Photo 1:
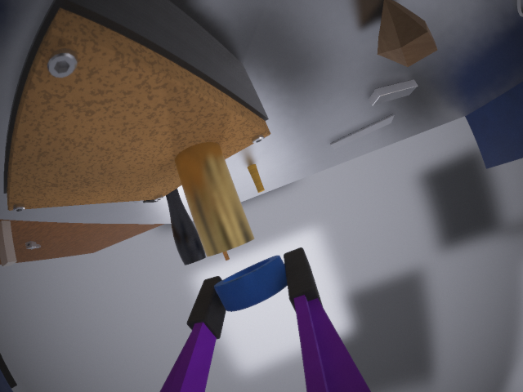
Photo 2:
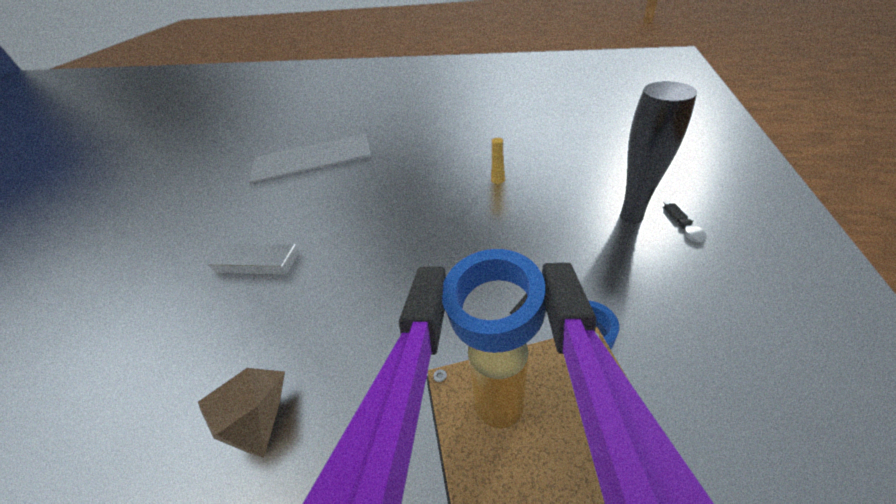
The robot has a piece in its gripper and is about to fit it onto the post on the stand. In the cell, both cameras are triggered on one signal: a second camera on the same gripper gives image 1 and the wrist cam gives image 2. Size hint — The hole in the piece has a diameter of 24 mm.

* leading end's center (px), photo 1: [246, 270]
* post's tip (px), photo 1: [230, 247]
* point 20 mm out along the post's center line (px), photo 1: [248, 290]
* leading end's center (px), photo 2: [496, 308]
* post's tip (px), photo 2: [497, 350]
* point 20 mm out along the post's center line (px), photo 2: [496, 317]
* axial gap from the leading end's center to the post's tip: 13.0 mm
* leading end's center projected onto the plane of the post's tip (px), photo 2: [497, 329]
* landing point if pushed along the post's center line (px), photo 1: [236, 244]

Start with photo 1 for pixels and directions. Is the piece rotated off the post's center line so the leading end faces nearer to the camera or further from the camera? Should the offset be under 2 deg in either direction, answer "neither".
further

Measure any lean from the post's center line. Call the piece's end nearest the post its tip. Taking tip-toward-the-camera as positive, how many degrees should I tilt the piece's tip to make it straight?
5 degrees

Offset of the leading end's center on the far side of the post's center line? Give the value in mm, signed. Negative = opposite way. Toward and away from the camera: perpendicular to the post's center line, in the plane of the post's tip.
8.2

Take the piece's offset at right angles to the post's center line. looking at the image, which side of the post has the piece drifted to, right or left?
right

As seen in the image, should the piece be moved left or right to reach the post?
Left

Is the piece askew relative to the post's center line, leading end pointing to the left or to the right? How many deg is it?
left, 4 deg

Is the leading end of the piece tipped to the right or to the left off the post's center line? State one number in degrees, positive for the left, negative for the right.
4

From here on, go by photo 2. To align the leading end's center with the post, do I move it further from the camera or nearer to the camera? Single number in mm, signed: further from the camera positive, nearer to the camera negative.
-8.6

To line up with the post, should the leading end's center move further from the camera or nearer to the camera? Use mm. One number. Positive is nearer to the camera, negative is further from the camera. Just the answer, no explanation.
8.6

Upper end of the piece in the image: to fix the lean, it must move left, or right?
right

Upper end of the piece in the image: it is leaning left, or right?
left

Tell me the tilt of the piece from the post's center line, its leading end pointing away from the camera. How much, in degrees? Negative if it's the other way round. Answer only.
4

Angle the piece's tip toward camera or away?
toward
